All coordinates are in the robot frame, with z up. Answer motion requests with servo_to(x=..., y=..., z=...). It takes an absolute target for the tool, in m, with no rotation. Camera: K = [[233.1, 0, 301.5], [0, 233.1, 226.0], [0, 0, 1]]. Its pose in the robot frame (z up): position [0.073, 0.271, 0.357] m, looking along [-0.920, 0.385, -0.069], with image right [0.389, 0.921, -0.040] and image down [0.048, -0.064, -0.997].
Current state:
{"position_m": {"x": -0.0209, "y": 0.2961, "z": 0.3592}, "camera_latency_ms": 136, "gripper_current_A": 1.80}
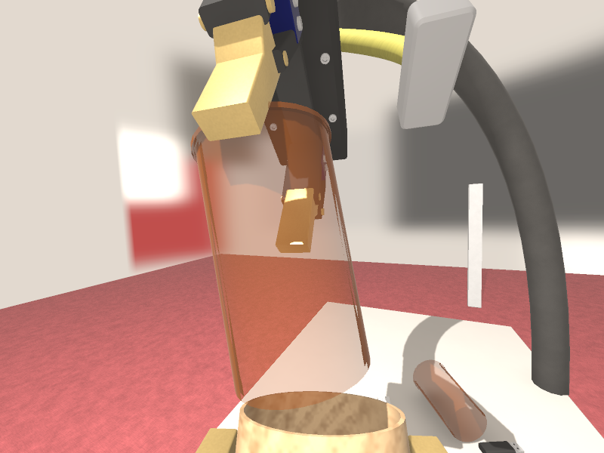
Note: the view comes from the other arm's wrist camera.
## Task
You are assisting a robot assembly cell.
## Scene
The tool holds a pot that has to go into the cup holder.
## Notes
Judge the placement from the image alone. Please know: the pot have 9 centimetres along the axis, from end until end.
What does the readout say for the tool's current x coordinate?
-0.0209 m
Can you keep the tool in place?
servo_to(x=-0.0209, y=0.2961, z=0.3592)
